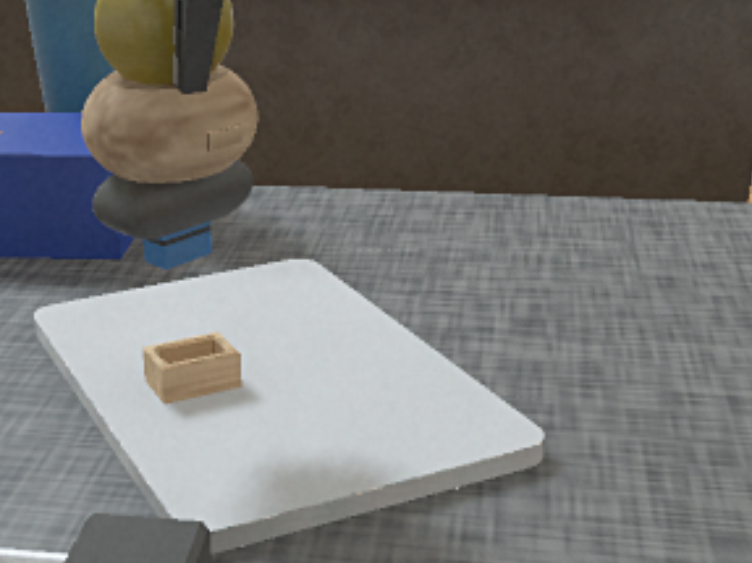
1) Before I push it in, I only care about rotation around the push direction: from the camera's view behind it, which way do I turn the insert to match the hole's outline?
Clockwise
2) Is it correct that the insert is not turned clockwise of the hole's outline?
Yes
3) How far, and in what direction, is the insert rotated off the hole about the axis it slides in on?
20 degrees counterclockwise
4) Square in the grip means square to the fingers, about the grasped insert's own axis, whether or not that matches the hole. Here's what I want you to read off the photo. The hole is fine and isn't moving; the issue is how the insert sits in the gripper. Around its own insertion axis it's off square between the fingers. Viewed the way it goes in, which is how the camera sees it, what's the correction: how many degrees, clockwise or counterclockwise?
20 degrees clockwise
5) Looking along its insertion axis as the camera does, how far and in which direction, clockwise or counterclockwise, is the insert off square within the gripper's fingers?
It's 20° counterclockwise off square in the fingers.
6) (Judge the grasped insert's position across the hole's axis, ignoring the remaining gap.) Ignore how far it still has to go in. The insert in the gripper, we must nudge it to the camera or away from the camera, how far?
Away from the camera, 10.3 mm.
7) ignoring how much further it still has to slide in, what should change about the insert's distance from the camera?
make it farther
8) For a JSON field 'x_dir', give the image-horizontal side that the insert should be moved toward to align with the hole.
right
